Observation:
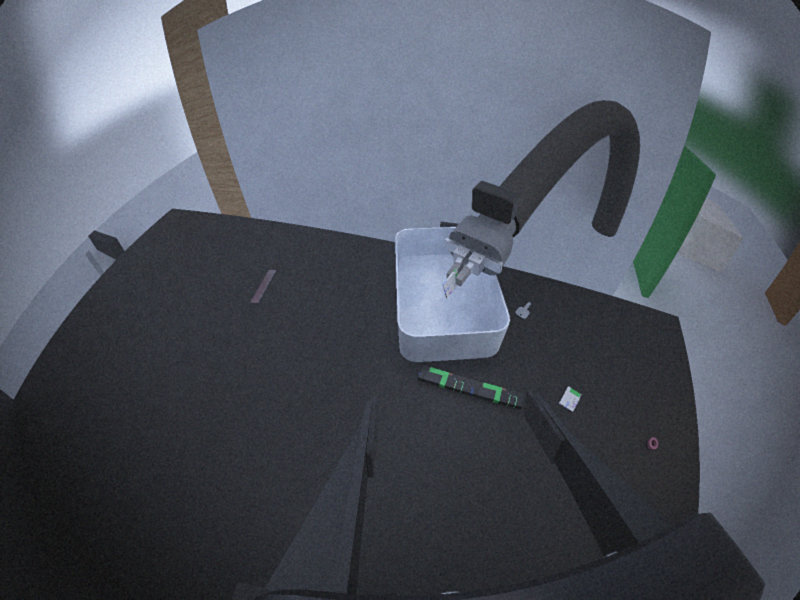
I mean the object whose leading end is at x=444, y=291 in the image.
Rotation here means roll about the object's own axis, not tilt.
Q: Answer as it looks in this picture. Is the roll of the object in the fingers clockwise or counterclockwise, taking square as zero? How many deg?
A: Counterclockwise, 14°
